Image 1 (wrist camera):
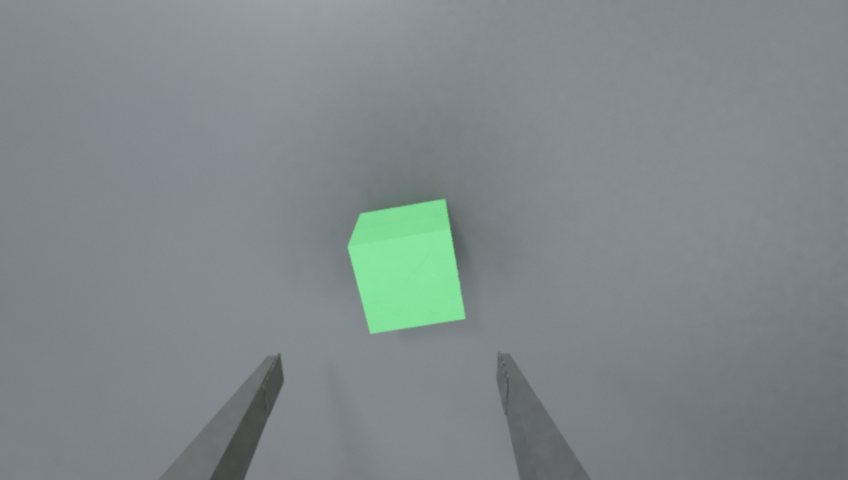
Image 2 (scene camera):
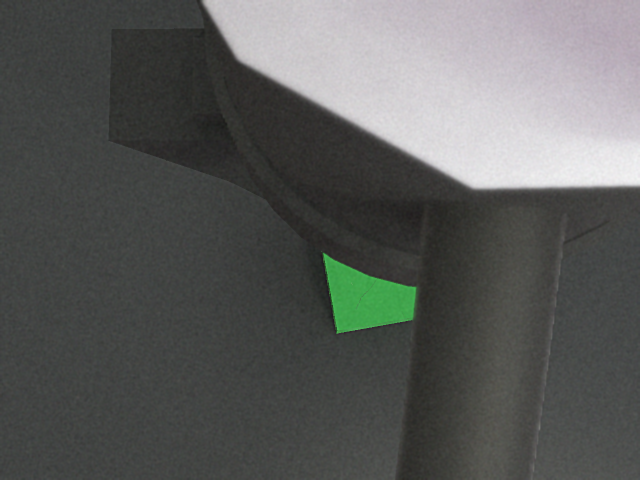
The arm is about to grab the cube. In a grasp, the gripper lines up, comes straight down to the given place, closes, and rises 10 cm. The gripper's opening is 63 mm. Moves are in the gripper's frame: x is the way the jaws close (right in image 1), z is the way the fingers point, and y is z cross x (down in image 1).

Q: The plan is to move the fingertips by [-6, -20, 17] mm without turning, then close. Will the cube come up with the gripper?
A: Yes.
